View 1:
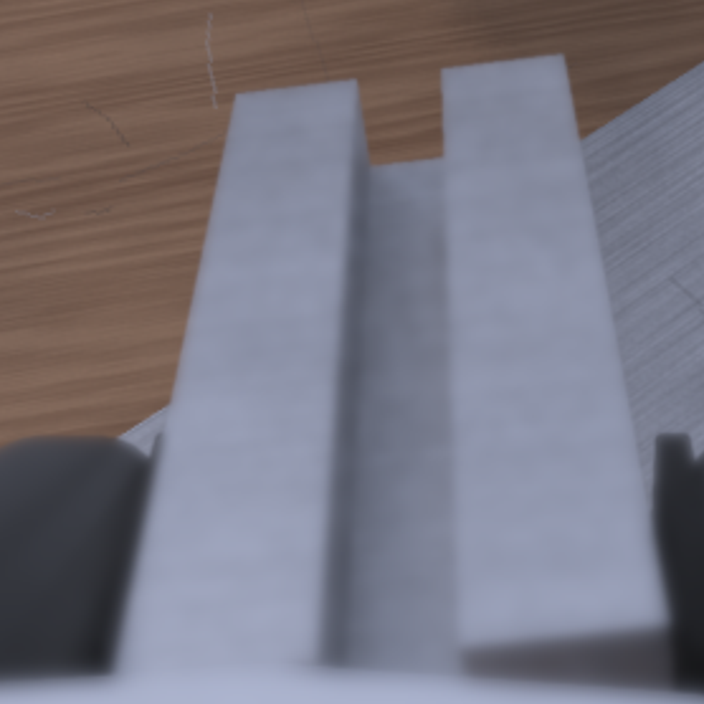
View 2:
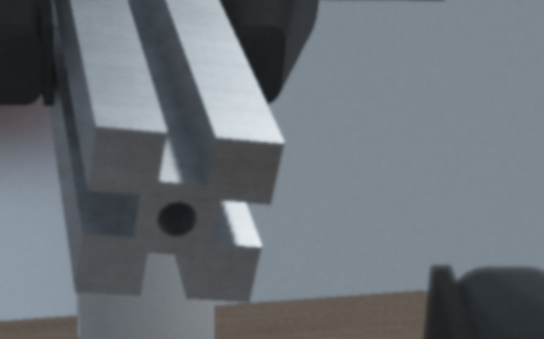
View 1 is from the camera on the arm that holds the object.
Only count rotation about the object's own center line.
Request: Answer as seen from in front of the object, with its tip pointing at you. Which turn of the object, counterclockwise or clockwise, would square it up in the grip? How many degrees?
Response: 7° counterclockwise
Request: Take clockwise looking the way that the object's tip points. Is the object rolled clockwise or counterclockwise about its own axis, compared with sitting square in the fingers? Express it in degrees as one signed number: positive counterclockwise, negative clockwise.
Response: +7
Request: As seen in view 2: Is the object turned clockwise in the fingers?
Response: Yes
